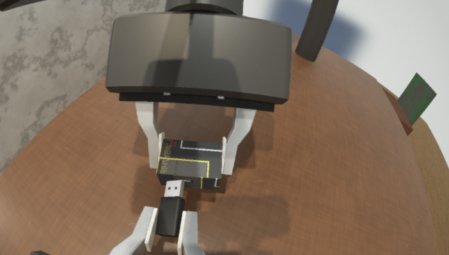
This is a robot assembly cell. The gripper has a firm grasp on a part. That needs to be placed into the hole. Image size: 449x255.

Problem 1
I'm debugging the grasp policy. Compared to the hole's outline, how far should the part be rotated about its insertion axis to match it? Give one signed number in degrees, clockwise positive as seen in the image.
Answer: 26.2°

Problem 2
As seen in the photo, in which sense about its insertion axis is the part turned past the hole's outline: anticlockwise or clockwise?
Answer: anticlockwise

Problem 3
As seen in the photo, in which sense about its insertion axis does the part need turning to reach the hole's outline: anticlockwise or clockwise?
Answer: clockwise

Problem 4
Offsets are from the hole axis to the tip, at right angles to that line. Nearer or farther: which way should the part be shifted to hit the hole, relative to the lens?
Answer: Farther

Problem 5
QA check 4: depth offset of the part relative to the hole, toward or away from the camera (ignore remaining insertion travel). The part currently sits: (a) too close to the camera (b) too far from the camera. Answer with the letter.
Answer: a

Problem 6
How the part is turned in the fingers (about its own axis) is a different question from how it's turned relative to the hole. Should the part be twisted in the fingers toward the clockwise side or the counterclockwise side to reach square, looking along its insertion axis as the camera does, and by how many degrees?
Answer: the clockwise side, 26.2 degrees

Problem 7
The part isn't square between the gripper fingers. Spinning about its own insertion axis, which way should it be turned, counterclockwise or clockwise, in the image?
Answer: clockwise

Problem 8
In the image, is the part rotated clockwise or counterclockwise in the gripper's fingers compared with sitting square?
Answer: counterclockwise

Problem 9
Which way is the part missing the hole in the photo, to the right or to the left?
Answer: It's missing it to the left.

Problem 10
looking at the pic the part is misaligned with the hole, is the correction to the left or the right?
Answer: to the right

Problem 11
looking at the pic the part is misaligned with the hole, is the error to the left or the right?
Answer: to the left
